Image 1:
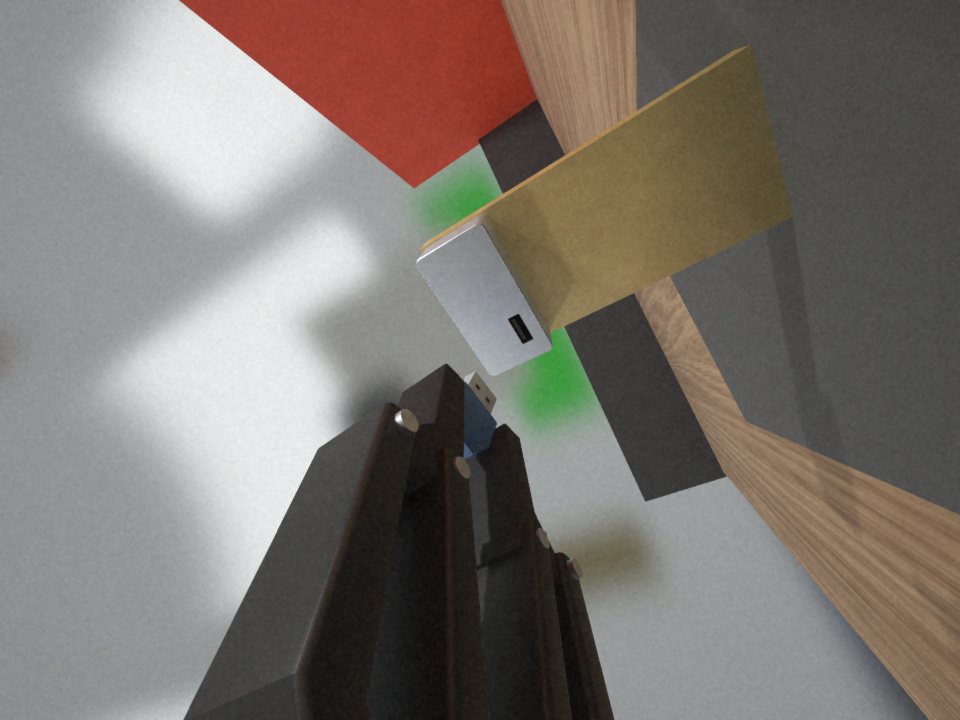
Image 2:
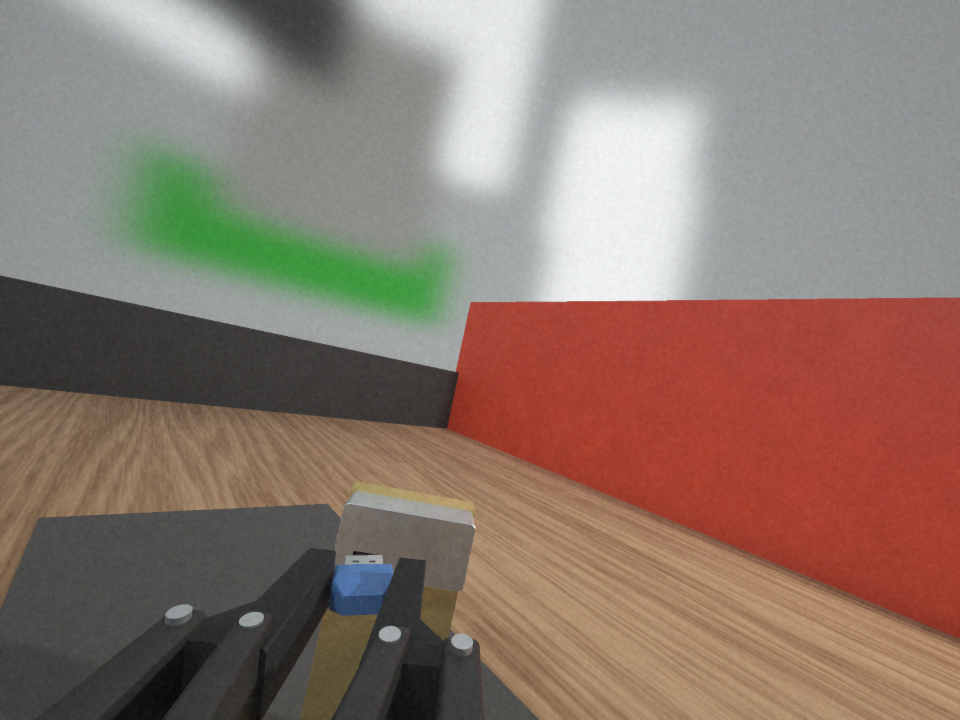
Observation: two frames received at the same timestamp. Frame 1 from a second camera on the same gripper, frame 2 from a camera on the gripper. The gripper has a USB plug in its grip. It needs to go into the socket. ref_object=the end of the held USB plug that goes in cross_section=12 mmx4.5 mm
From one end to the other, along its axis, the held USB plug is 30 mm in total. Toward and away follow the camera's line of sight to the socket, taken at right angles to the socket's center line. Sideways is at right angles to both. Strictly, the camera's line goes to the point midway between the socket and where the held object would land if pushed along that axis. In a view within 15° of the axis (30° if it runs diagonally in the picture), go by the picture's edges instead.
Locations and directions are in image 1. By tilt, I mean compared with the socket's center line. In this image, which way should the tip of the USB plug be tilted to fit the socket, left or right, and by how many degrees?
Left, 9 degrees
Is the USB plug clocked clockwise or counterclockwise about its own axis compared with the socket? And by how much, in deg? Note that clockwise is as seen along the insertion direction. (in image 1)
counterclockwise, 6 deg
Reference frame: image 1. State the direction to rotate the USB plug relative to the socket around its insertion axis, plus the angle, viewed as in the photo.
clockwise, 6°
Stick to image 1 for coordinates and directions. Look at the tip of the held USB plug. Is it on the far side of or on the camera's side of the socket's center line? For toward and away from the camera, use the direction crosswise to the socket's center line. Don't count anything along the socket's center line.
far side
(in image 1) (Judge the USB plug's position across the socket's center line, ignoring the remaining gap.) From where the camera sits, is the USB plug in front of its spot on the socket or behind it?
behind
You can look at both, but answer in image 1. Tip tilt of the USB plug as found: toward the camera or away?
As found, the tip is tilted 3° away from the camera.
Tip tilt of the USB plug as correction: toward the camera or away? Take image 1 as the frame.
As correction, the tip should be tilted 3° toward the camera.
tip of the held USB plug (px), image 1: (481, 387)
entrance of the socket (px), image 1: (520, 329)
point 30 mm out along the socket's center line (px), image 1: (521, 369)
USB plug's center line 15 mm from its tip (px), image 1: (469, 412)
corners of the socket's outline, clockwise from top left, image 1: (507, 319), (518, 313), (533, 339), (522, 344)
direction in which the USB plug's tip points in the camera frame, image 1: [0.24, -0.43, 0.87]
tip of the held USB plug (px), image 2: (363, 561)
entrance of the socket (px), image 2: (367, 559)
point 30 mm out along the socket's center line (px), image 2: (352, 600)
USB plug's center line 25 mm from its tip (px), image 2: (362, 596)
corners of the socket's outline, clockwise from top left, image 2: (353, 550), (383, 555), (380, 567), (350, 562)
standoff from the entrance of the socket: 32 mm
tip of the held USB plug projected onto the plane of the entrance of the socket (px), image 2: (377, 525)
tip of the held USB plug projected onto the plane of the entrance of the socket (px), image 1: (487, 342)
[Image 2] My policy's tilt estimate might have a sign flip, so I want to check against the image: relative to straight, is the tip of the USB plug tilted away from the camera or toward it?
The tip is tilted away from the camera.
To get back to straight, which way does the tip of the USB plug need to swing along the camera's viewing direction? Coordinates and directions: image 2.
Toward the camera
